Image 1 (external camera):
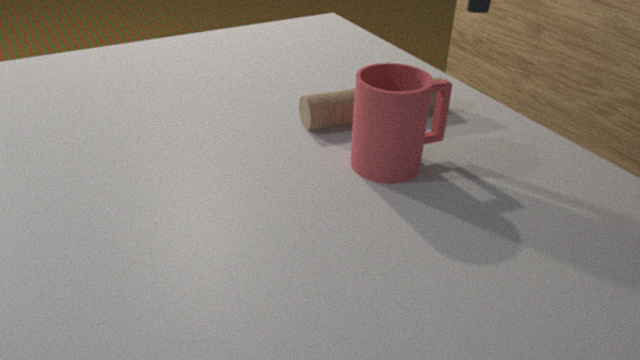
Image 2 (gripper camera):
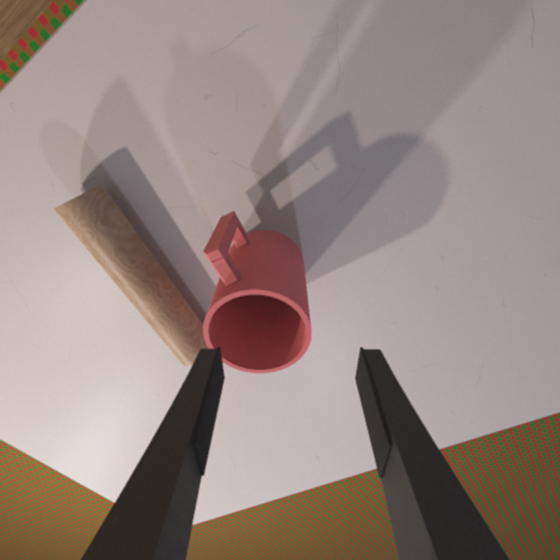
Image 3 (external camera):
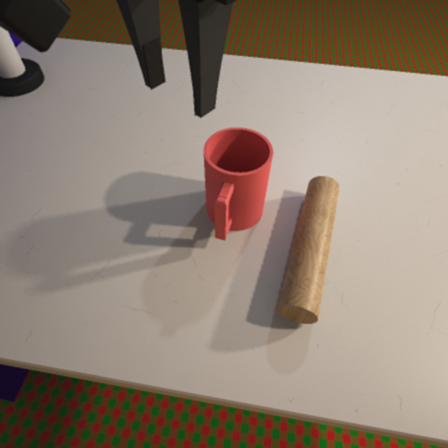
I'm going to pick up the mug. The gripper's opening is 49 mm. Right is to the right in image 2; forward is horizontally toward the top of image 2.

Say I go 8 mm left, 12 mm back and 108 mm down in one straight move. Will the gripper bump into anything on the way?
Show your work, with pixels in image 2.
Path of the gripper's tip: (289, 362) to (275, 257)
Height above the table: 176 mm to 68 mm
After 93 mm, a finger hits the mug at (236, 277).
Answer: Yes.
